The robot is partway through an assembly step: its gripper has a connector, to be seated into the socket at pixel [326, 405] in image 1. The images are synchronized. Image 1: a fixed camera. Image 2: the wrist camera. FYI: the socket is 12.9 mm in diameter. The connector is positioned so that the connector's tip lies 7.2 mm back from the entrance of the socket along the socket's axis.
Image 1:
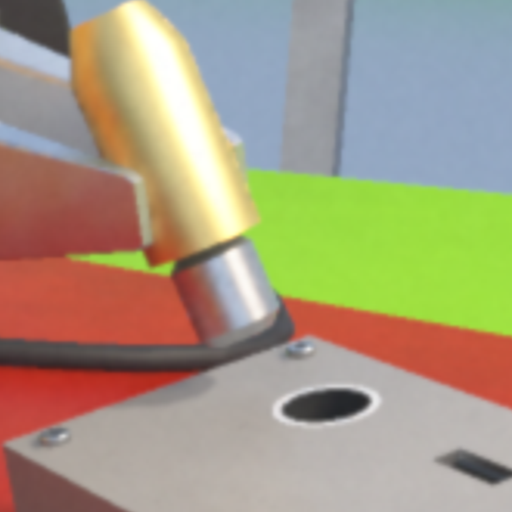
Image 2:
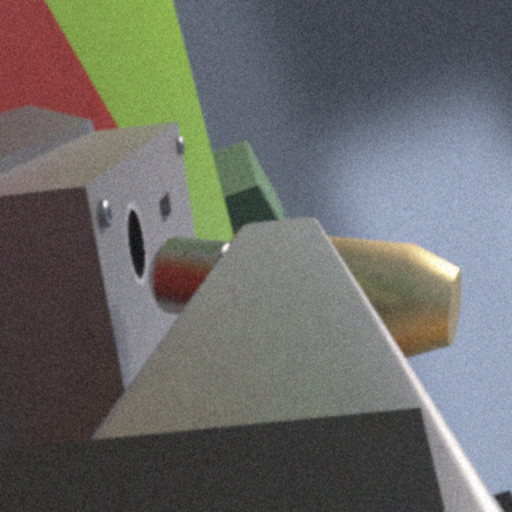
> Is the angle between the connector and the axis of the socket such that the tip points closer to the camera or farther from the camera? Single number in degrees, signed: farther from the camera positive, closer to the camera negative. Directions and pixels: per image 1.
-13
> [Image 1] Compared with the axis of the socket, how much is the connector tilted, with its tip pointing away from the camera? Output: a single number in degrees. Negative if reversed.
-13
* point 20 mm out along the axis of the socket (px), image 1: (310, 267)
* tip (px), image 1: (244, 335)
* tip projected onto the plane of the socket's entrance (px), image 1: (250, 382)
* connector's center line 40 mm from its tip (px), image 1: (130, 69)
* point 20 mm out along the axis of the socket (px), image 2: (245, 231)
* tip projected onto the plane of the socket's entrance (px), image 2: (119, 278)
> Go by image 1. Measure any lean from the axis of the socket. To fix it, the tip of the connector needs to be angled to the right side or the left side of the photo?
It needs to be angled to the left side.
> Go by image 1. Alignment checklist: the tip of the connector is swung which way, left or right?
right
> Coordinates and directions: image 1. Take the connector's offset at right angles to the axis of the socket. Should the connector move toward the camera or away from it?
toward
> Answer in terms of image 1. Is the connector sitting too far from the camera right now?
Yes
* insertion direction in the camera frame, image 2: [-0.99, 0.11, 0.06]
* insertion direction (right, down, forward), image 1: [0.11, 0.89, 0.45]
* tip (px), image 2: (162, 273)
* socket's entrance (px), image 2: (136, 243)
